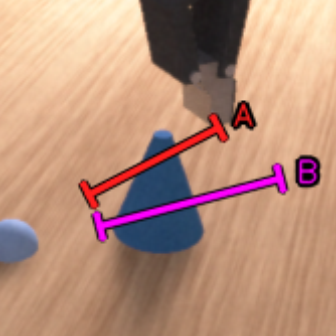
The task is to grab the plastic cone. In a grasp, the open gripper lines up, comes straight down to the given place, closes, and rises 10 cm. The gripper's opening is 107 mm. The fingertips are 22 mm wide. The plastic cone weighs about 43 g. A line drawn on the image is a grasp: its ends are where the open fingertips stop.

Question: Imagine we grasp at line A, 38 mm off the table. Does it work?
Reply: Yes.
